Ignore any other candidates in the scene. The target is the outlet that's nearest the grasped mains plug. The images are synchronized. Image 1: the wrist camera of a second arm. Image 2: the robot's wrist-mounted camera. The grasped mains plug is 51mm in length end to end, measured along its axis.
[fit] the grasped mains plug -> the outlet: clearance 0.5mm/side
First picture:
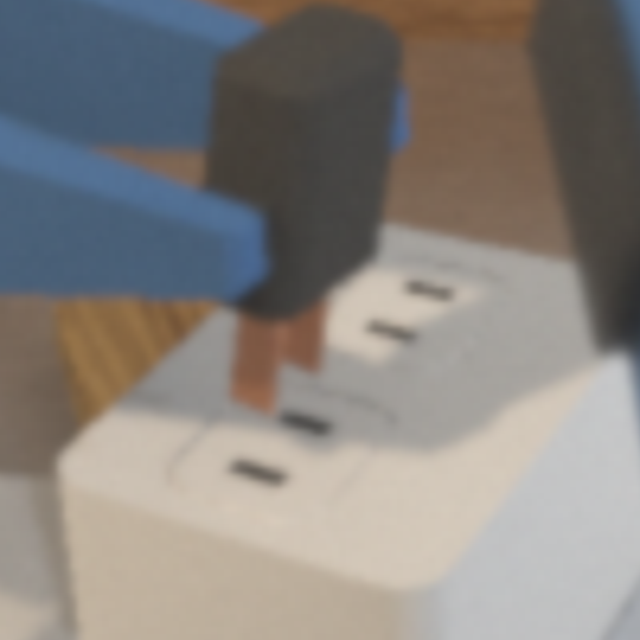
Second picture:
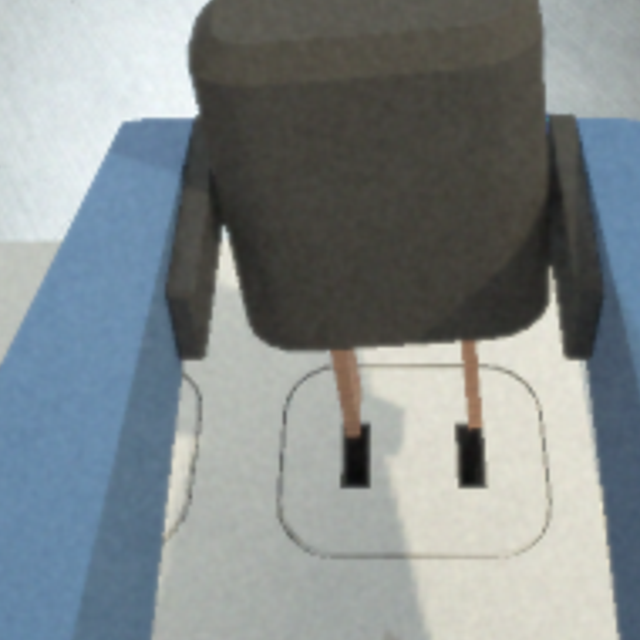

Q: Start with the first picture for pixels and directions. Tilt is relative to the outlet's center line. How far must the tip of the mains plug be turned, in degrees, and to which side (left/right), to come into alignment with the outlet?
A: 10 degrees, right
